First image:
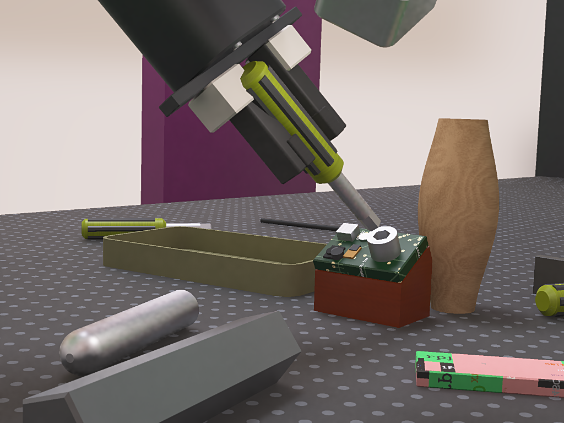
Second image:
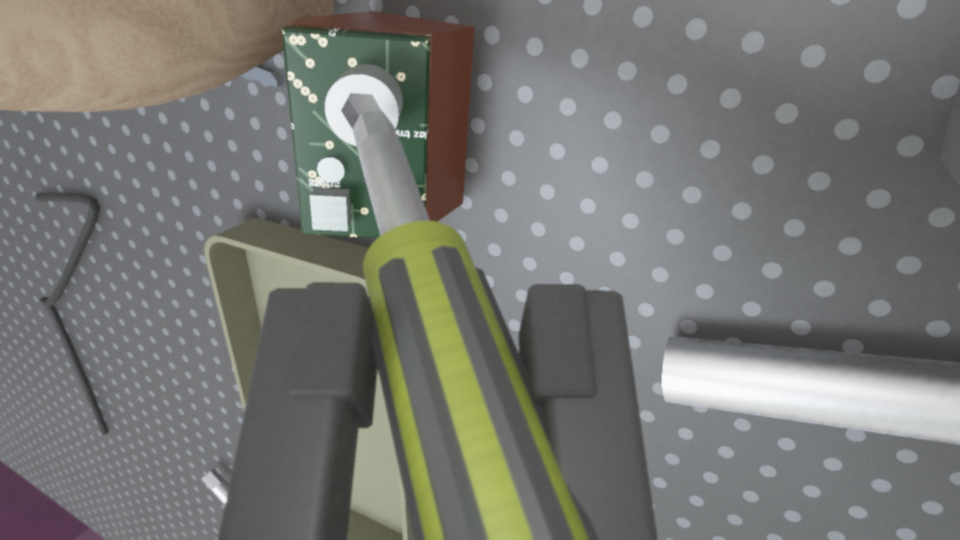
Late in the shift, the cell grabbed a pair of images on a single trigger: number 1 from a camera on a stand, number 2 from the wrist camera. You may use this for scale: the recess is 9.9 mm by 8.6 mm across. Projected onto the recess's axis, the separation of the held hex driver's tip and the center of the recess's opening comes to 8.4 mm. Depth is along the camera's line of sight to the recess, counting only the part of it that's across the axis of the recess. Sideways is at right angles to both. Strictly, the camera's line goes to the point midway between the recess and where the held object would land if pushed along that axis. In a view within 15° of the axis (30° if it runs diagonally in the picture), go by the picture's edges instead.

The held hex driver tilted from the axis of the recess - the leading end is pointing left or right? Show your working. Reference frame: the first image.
Leading end at [374, 225]
50 mm back along its center line: [321, 162]
If it were straight, that would be at [353, 143]
The difference has a component of 35.2 px left
At about 1.99 px/mm, that's 35.2 / 1.99 = 17.7 mm
Its rear end leans asin(17.7 / 50) = 21° that way, so its leading end points right
Answer: Right
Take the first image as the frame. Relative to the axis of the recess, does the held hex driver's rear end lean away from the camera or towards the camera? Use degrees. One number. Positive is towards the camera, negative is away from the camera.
+5
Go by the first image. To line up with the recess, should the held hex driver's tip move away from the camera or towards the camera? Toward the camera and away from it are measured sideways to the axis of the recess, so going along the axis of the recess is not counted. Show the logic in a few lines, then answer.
The first image: leading end at [374, 225], recess at [381, 235]
The second image: leading end at [372, 126], recess at [362, 112]
Let g be the gap along the axis, d the offset away from the first image's camera, and s the offset to the right in the first image
s ≈ -2.6 mm
In the first image it looks 5.7 mm out along the axis: 0.84 g + 0.54 d = 5.7
In the second image it looks 1.5 mm out along the axis: 0.3 g + 0.85 d - 0.42 s = 1.5
Solving: g = 8.4 mm, d = -2.5 mm
Answer: Away
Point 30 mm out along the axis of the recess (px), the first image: [369, 188]
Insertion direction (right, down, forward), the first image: [0.26, 0.83, 0.48]
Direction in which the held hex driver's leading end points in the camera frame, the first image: [0.58, 0.65, 0.49]
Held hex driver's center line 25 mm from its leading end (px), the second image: [394, 194]
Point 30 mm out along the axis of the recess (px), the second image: [338, 155]
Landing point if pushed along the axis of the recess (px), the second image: [377, 115]
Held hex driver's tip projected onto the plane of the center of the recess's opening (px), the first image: [377, 238]
